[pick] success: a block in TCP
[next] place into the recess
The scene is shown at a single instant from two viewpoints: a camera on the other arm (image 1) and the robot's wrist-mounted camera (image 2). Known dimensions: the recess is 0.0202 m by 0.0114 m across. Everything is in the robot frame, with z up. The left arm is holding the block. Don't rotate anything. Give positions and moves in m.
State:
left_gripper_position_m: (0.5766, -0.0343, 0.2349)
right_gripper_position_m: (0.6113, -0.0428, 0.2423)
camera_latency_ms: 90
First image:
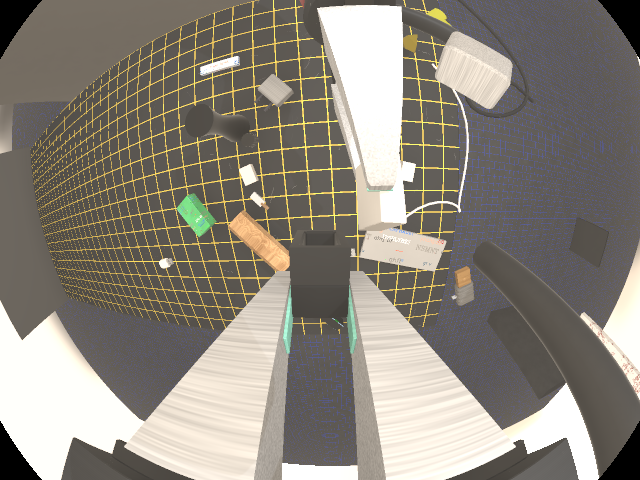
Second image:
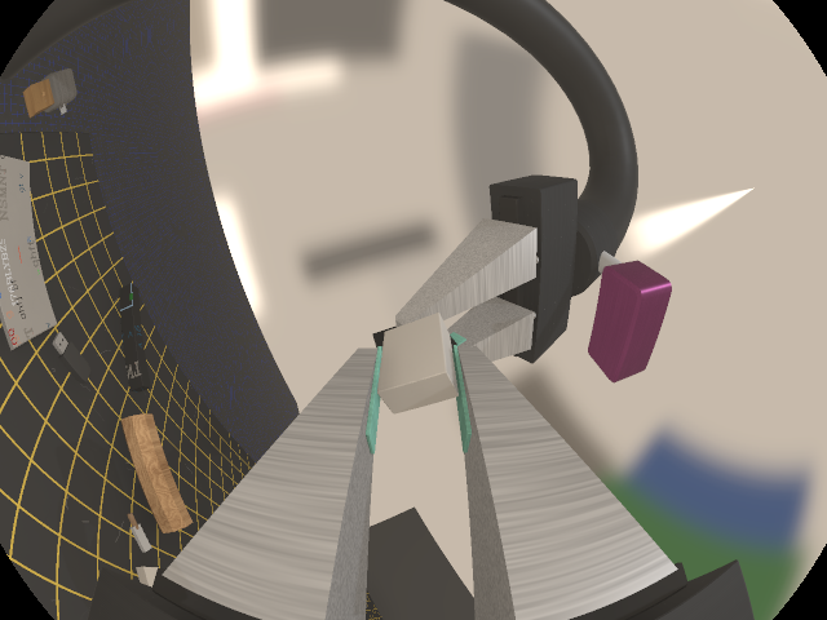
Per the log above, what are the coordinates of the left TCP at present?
(0.5766, -0.0343, 0.2349)
